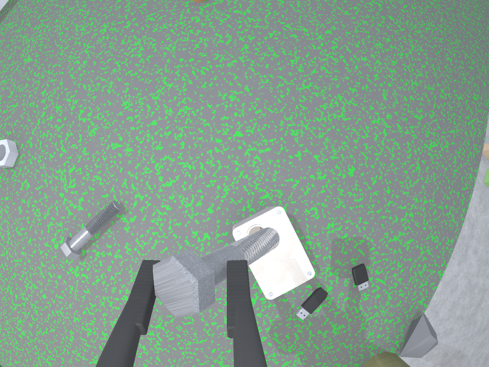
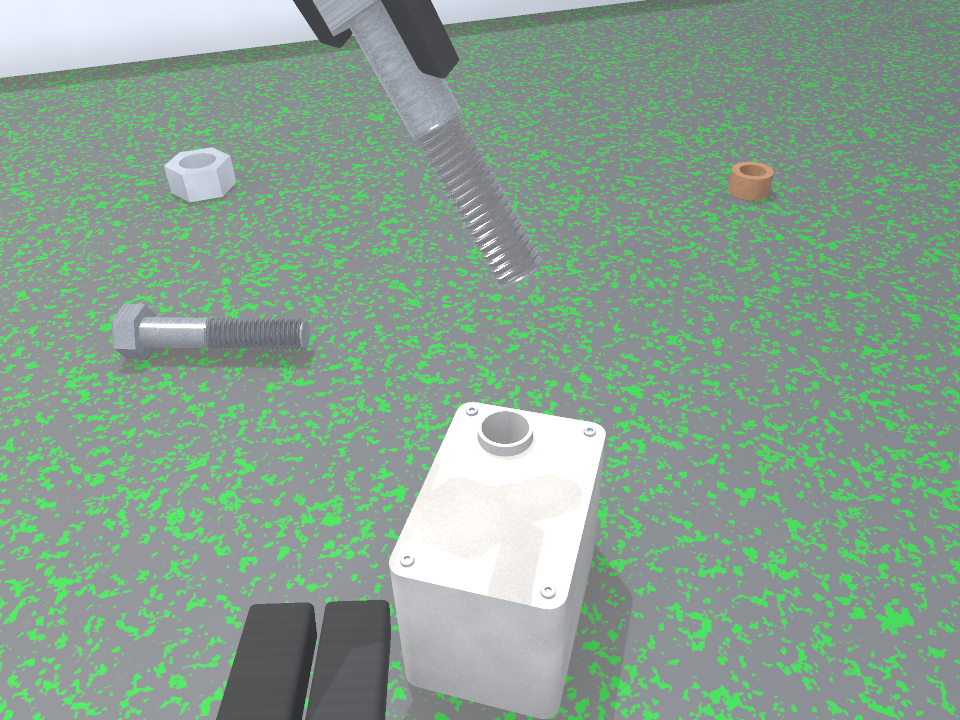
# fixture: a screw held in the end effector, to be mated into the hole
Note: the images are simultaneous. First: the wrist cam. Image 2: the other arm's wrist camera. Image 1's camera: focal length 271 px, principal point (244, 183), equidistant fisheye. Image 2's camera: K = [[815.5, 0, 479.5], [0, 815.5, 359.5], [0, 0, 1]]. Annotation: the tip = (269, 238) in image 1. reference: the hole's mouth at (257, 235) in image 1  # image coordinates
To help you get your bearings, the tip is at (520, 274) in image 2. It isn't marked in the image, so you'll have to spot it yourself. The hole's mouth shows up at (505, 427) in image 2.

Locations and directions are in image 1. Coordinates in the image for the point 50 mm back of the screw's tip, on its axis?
(231, 259)
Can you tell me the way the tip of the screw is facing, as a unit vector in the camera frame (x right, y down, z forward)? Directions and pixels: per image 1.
[0.49, -0.05, 0.87]
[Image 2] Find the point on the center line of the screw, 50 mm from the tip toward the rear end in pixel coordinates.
(436, 122)
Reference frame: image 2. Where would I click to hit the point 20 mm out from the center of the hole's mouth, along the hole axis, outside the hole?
(504, 382)
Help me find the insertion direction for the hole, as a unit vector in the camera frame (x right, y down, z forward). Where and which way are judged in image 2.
[0.03, 0.78, 0.62]
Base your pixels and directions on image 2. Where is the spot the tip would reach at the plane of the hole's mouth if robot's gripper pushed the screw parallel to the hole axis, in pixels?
(519, 424)
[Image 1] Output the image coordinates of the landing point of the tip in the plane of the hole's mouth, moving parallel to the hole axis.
(260, 230)
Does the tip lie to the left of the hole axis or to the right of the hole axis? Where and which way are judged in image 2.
right
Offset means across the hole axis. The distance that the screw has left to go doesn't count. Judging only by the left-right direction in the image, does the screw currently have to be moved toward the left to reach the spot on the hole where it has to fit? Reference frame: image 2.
Yes
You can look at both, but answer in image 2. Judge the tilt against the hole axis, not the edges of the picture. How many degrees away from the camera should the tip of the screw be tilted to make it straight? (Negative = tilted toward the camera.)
16°
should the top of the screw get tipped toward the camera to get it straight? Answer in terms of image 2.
yes
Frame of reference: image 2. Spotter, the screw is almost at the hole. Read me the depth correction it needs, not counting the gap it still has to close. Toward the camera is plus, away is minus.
+1 mm
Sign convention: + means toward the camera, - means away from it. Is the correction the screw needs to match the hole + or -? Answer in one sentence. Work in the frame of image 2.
The correction is +.
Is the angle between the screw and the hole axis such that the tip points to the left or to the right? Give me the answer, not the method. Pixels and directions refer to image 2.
right
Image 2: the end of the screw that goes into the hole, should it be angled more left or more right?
left
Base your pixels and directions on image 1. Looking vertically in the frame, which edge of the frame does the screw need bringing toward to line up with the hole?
The bottom edge
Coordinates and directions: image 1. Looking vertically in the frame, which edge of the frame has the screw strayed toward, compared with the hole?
The top edge
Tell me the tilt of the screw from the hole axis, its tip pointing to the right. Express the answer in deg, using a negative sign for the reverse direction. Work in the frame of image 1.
31
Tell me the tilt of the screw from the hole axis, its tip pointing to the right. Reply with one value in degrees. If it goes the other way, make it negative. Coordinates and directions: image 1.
31
